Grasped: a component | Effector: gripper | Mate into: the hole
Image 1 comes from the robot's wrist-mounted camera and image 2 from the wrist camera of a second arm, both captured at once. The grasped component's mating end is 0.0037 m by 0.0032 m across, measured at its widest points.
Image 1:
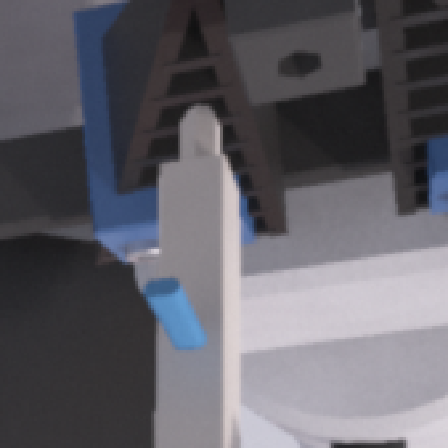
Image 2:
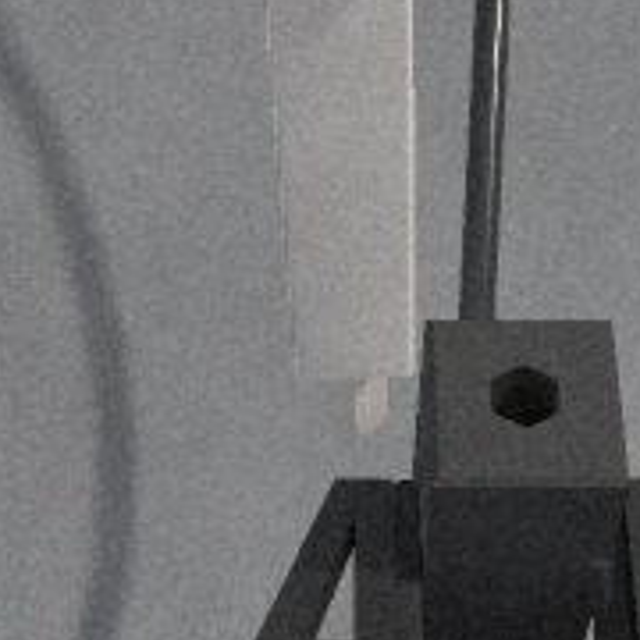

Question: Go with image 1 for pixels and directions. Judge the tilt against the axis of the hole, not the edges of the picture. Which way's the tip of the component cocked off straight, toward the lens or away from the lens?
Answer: Away
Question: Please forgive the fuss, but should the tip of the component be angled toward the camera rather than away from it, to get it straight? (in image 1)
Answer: Yes
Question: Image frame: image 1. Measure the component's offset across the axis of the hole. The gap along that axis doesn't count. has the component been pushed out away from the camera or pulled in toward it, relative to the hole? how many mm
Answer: pushed out away from the camera, 3.5 mm
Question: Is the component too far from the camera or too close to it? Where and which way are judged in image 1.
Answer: Too far from the camera, by 3.5 mm.
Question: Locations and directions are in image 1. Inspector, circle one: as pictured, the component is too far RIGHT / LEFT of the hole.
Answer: Left
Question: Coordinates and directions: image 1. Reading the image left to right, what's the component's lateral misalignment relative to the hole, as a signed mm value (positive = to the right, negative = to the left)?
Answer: -8.6 mm
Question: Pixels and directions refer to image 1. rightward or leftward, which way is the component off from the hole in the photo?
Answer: leftward
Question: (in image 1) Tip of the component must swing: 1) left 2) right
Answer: 1
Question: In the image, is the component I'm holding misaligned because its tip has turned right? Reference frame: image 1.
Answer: Yes
